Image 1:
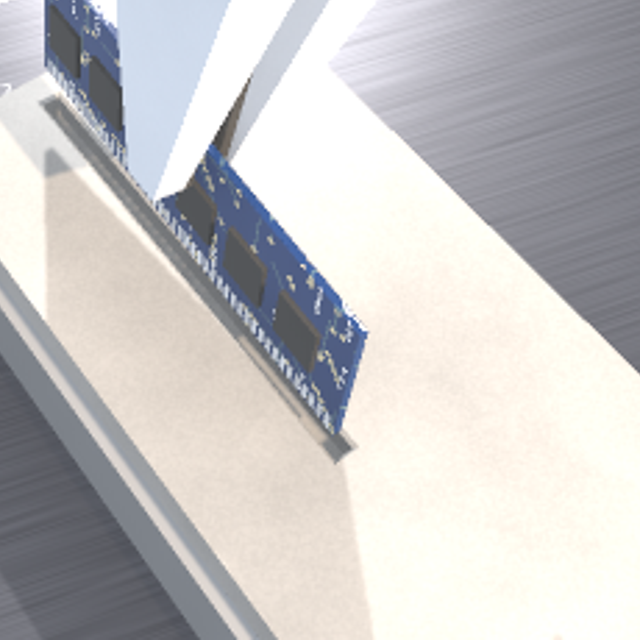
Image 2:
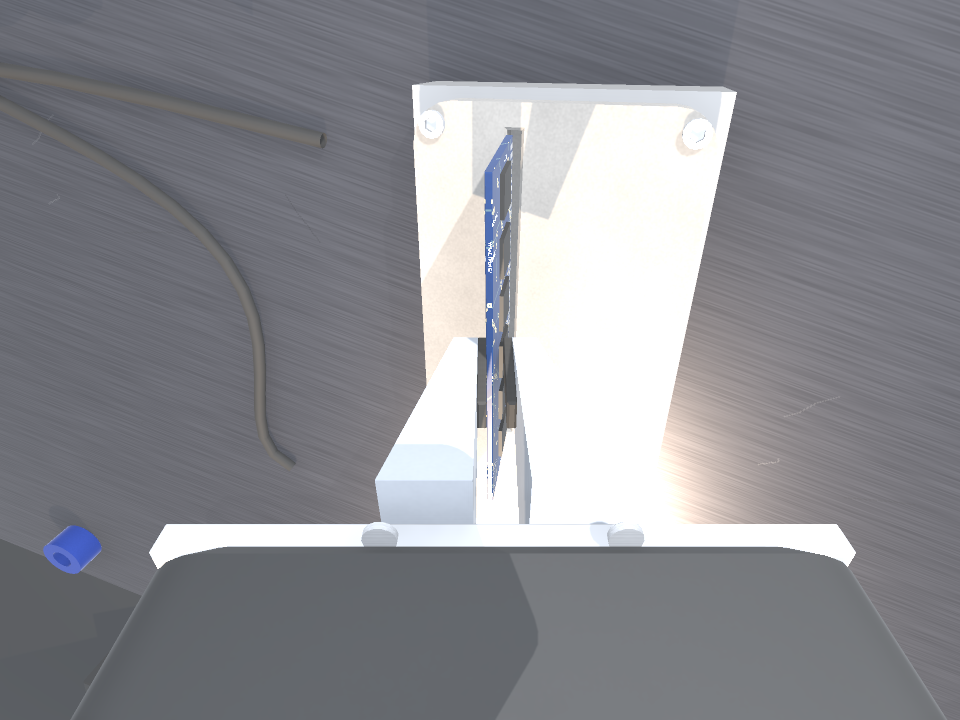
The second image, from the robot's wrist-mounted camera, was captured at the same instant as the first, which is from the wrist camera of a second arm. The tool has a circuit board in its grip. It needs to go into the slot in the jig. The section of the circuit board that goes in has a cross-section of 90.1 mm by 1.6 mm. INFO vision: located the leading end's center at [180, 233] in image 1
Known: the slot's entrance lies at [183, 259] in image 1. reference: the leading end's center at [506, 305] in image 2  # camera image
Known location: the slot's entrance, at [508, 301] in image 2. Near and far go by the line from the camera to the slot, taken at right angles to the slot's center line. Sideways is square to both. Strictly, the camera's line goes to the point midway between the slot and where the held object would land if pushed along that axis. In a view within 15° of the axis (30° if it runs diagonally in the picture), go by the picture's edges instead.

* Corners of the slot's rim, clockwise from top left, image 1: [42, 104], [59, 95], [351, 445], [333, 457]
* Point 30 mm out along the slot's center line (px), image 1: [176, 153]
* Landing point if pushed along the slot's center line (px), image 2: [510, 297]
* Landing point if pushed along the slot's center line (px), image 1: [181, 252]
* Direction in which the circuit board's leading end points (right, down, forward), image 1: [-0.08, 0.68, 0.73]
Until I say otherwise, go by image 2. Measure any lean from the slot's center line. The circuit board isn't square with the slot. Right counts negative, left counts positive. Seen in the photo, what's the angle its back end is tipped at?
-5°
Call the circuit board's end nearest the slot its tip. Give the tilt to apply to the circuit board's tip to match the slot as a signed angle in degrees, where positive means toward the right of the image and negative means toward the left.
+5°
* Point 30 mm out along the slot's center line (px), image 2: [485, 349]
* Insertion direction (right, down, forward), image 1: [0.02, 0.71, 0.71]
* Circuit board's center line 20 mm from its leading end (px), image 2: [496, 343]
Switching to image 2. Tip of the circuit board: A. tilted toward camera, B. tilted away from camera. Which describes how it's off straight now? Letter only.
A
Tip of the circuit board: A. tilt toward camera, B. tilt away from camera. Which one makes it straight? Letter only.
B
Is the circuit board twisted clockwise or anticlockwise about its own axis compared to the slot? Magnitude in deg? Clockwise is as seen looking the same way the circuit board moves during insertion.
0°
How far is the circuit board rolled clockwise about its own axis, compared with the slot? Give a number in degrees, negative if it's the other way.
0
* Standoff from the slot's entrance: 5.7 mm
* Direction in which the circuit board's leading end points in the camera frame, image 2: [0.16, -0.56, 0.81]
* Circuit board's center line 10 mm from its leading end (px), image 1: [183, 200]
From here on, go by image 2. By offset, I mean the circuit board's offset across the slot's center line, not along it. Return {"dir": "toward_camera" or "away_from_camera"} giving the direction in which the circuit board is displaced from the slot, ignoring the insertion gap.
{"dir": "toward_camera"}
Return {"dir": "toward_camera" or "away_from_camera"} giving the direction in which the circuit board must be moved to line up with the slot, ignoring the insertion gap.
{"dir": "away_from_camera"}
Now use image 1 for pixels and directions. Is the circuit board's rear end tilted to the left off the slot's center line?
No
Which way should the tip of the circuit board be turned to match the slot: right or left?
Right
